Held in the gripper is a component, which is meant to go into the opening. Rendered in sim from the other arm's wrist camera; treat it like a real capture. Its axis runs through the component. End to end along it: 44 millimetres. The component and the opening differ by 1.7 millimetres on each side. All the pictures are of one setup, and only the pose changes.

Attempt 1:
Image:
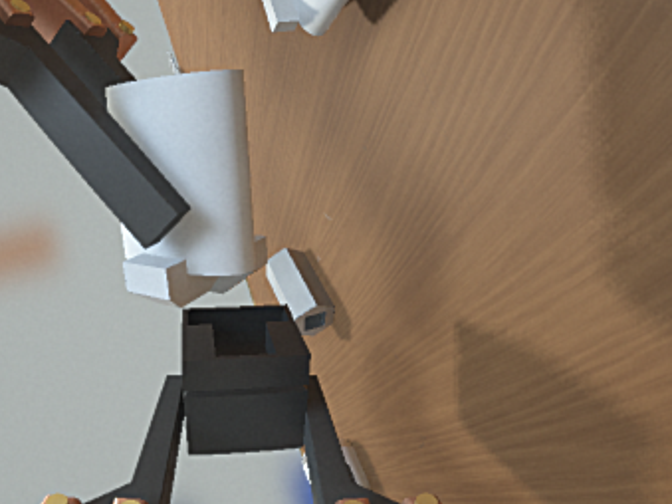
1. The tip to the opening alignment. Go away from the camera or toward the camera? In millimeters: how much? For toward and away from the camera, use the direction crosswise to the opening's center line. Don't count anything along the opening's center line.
19.5 mm away

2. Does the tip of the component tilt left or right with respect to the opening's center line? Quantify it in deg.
4 degrees right
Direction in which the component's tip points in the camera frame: [0.07, 0.93, 0.35]

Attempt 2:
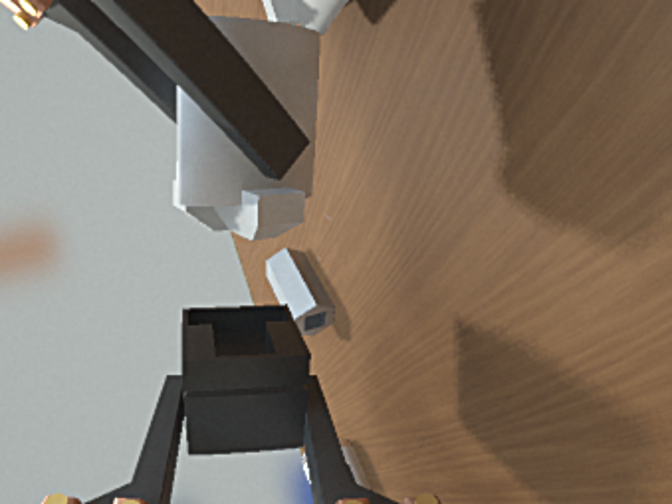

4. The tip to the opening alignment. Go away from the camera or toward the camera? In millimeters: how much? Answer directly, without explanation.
12.4 mm away

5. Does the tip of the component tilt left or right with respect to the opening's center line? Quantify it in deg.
2 degrees left
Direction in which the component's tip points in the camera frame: [-0.03, 0.94, 0.35]

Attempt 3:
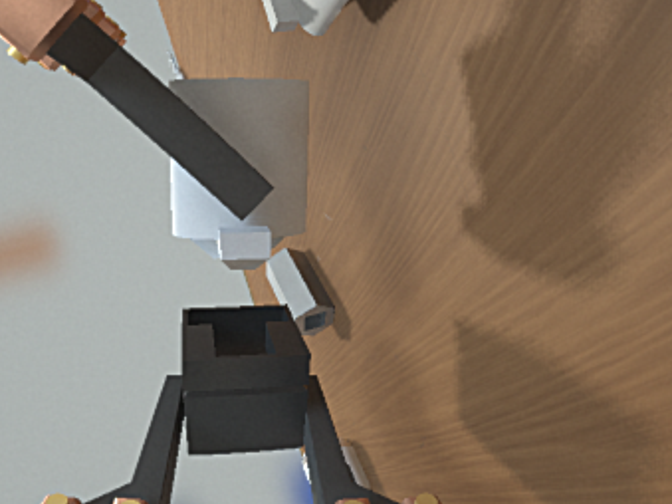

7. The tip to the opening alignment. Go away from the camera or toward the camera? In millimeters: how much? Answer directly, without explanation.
0.0 mm

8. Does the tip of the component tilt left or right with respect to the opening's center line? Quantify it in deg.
0 degrees
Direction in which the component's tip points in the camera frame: [0.00, 0.94, 0.34]

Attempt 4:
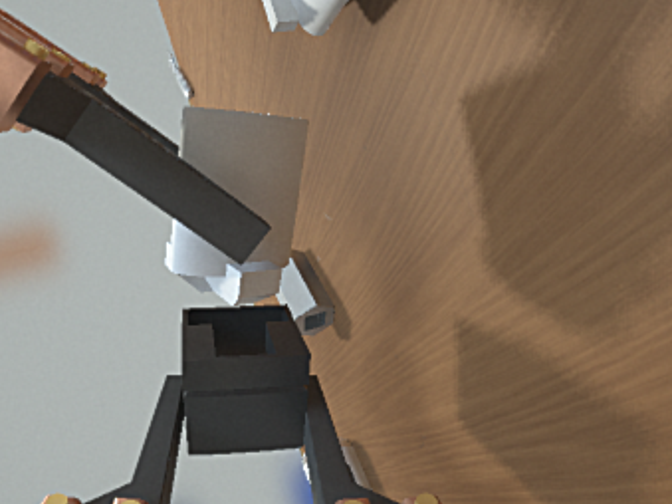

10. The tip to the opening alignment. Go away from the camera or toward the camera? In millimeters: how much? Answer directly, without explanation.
3.4 mm away

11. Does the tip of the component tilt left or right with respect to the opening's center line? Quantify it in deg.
6 degrees left
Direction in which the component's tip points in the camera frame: [-0.11, 0.93, 0.34]

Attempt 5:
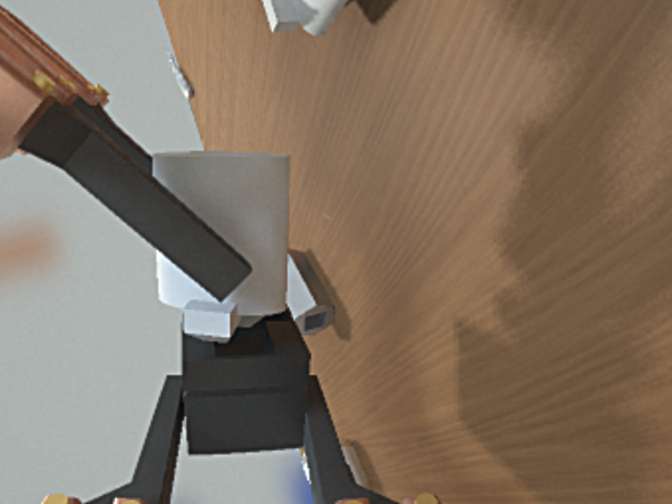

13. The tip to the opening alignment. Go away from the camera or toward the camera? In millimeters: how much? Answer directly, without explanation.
3.4 mm away

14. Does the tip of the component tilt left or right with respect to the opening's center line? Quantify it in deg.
0 degrees
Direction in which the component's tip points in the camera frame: [0.00, 0.94, 0.34]

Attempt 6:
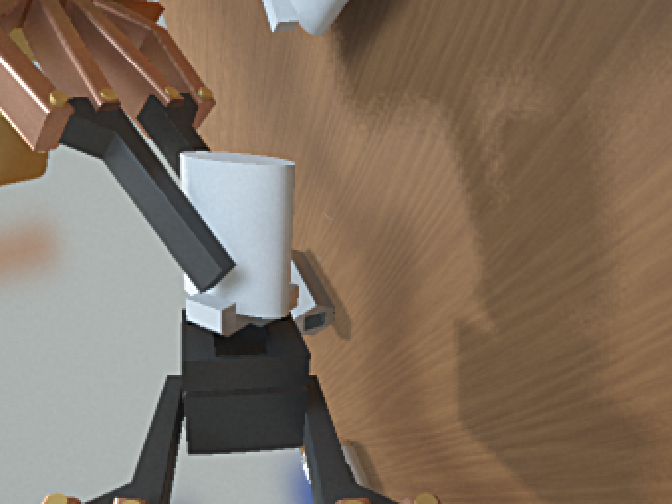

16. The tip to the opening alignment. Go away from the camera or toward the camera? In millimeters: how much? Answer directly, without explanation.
2.3 mm toward

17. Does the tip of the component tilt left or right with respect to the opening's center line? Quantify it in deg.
0 degrees
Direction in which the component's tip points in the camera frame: [-0.01, 0.92, 0.38]

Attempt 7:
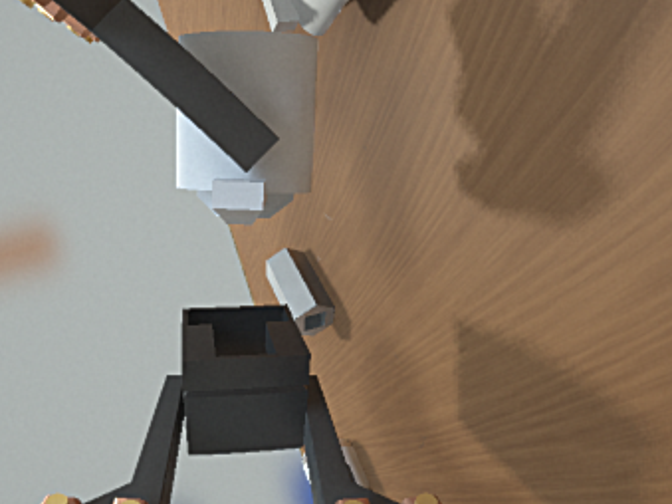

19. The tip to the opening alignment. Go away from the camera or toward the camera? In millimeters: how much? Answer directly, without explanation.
0.1 mm toward

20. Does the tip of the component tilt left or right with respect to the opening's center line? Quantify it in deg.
2 degrees left
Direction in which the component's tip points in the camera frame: [-0.03, 0.95, 0.31]
